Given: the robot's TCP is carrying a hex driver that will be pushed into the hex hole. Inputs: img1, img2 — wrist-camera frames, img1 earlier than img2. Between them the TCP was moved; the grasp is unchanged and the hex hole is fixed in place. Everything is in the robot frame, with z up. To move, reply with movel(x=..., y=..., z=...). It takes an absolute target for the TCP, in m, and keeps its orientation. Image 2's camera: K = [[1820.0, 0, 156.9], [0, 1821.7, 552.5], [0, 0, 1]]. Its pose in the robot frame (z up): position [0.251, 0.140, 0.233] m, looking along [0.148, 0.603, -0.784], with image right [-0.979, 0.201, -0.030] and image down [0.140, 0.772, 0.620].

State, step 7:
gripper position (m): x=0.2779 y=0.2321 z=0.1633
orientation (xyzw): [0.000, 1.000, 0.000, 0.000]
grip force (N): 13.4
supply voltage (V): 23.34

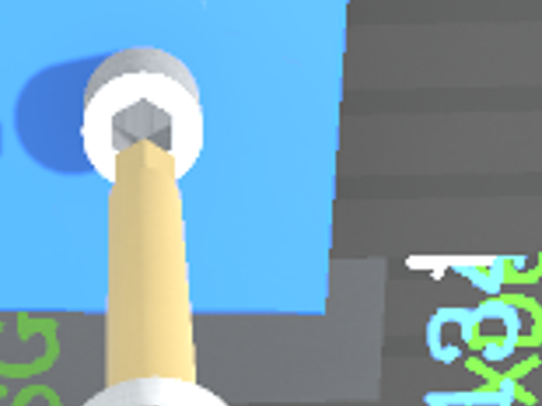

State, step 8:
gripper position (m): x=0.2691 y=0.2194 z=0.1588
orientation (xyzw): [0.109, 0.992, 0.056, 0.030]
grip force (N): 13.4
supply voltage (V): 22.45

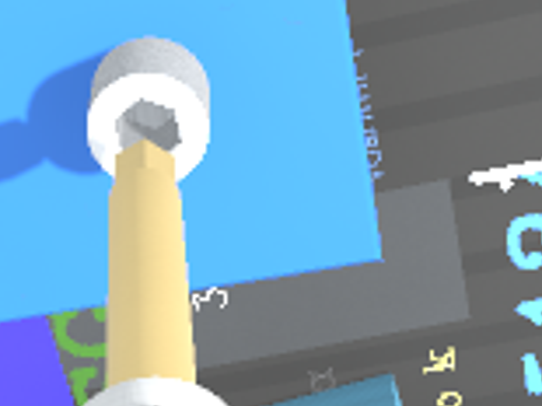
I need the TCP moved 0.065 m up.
movel(x=0.2691, y=0.2194, z=0.2238)

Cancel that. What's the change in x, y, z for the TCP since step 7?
x=-0.0088 y=-0.0127 z=-0.0045
